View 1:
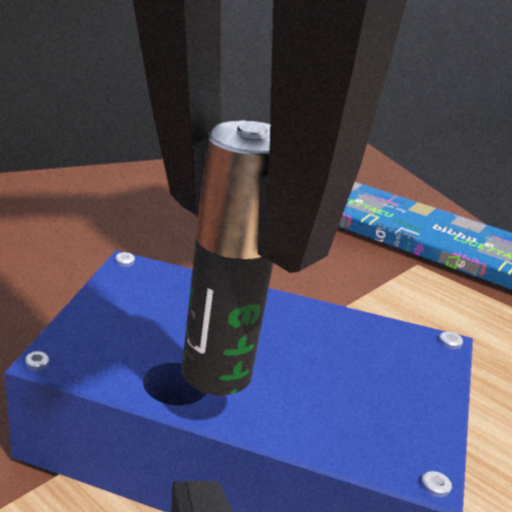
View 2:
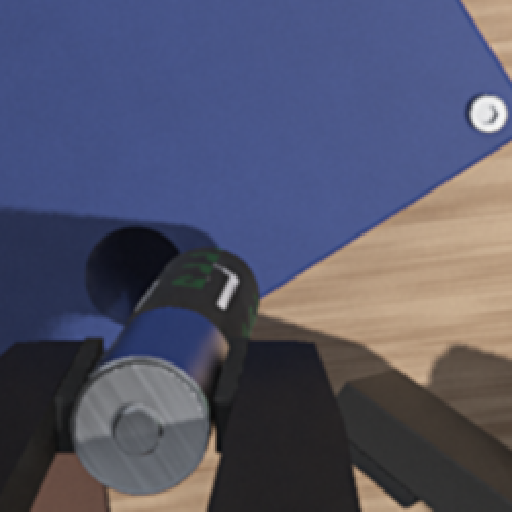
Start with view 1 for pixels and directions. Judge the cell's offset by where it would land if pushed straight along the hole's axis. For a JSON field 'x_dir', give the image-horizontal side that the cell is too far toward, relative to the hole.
right
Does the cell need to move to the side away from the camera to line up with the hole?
Yes
